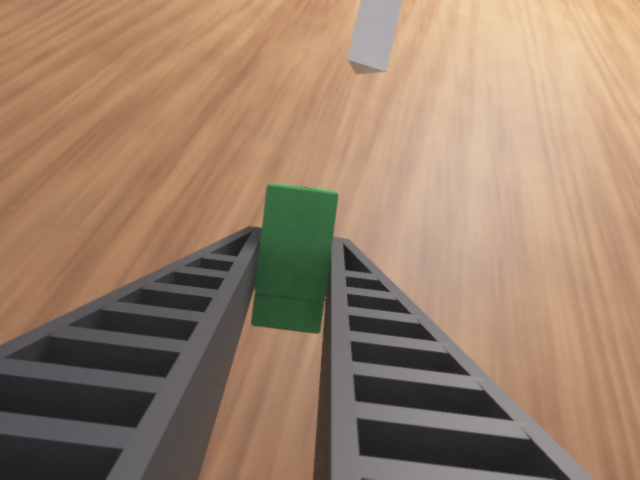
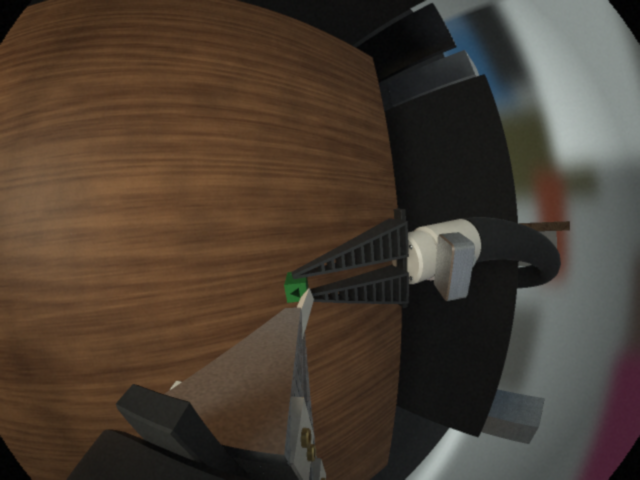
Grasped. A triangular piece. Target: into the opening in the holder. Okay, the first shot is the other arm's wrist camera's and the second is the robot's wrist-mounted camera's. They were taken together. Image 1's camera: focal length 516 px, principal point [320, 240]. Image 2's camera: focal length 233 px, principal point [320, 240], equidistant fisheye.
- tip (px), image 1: [363, 68]
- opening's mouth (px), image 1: [304, 187]
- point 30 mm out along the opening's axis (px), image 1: [319, 63]
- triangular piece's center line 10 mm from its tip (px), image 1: [373, 24]
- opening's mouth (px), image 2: [296, 293]
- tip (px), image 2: [308, 294]
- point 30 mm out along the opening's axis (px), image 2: [294, 310]
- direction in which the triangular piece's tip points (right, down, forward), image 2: [0.08, -0.12, 0.99]
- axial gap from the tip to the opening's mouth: 27.8 mm
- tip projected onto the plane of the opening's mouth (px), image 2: [308, 280]
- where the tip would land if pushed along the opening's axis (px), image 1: [346, 194]
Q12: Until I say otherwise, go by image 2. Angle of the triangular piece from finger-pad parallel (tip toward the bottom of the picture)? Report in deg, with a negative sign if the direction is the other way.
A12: 6
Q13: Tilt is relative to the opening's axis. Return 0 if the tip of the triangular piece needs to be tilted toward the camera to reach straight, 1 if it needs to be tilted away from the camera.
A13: 0
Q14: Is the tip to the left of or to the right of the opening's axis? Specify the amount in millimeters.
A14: 9.2 mm right
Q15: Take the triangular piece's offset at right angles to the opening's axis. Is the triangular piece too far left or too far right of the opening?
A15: right
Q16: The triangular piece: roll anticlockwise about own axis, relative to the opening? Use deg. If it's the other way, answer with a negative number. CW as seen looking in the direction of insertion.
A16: 13
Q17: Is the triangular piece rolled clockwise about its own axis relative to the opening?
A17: no
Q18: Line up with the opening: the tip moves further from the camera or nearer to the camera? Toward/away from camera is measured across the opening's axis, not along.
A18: further
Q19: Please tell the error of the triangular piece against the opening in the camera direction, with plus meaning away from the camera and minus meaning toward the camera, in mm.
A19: -12.2 mm
